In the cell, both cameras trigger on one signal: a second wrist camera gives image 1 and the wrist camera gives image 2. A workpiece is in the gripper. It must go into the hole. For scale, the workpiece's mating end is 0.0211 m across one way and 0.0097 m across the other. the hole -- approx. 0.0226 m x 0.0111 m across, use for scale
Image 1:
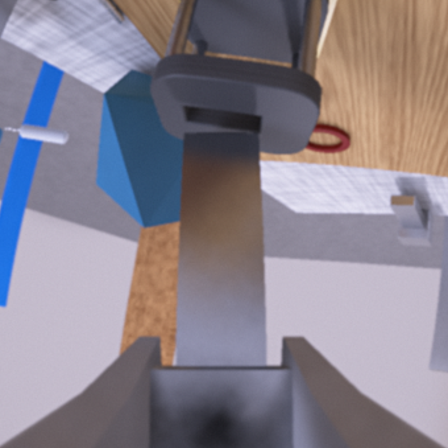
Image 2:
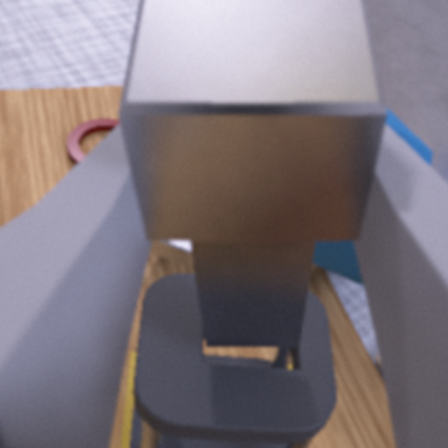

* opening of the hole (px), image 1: [222, 119]
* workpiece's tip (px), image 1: [221, 140]
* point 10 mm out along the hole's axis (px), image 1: [216, 149]
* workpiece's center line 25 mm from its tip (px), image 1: [221, 217]
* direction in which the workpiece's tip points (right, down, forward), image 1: [0.00, -0.96, 0.29]
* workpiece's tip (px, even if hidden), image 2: [252, 329]
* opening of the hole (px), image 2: [251, 346]
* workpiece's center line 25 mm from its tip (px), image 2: [252, 282]
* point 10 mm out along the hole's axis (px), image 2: [258, 323]
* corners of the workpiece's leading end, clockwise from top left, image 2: [210, 313], [294, 313], [295, 345], [209, 345]
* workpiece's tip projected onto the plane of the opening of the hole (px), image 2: [248, 345]
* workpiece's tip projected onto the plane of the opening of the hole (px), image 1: [225, 120]

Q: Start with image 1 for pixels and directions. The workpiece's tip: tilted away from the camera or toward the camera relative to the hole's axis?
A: away

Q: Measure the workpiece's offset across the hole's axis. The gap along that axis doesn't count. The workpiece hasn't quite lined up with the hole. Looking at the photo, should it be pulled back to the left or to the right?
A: It should be pulled back to the left.

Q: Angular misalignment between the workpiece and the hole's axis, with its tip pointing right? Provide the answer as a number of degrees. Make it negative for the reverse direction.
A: -8

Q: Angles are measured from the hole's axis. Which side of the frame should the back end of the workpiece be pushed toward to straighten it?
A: Left
